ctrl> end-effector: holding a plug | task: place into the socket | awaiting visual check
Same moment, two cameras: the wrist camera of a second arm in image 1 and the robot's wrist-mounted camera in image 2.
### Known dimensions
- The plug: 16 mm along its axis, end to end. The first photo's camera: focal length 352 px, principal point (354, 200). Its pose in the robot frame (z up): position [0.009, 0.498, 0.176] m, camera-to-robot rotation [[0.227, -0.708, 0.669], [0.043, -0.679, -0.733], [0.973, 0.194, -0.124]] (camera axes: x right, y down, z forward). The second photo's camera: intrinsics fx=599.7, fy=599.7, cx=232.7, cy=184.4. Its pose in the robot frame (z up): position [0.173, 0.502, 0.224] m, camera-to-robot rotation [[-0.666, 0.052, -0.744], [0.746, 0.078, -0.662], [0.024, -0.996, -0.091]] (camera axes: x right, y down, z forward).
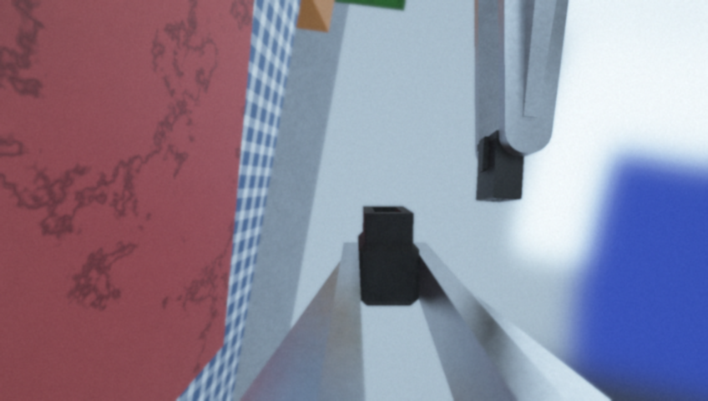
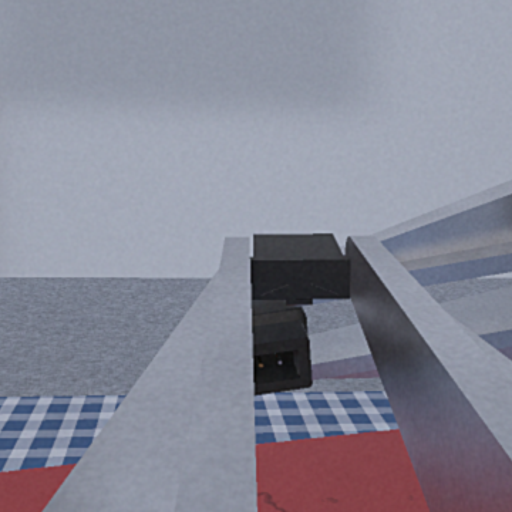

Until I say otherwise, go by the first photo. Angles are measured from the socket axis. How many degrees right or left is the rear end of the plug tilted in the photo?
3° right.
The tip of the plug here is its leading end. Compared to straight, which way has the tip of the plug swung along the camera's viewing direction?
Toward the camera
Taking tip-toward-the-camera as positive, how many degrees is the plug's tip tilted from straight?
8 degrees
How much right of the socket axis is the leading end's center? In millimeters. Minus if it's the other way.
29.0
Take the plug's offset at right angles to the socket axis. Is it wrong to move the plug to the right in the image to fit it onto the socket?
Yes
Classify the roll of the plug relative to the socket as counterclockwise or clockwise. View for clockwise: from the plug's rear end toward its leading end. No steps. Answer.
clockwise
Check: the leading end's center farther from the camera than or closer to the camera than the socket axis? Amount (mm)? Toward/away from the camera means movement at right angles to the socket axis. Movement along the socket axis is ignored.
closer, 1.2 mm
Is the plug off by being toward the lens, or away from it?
Toward the lens, 1.2 mm.
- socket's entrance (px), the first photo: (385, 209)
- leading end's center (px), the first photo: (496, 200)
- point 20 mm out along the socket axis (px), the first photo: (386, 137)
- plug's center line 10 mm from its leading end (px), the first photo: (498, 162)
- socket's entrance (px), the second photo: (262, 369)
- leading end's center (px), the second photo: (292, 249)
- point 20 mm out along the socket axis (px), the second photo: (278, 431)
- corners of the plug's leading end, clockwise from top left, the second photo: (252, 233), (332, 232), (332, 265), (253, 266)
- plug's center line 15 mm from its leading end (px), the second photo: (299, 277)
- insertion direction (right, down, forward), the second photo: [-0.10, -0.28, 0.96]
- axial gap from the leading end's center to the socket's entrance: 3.1 mm
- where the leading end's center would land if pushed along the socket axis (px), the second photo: (289, 243)
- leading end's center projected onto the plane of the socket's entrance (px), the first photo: (496, 212)
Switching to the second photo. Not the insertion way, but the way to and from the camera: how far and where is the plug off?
25.3 mm too close to the camera
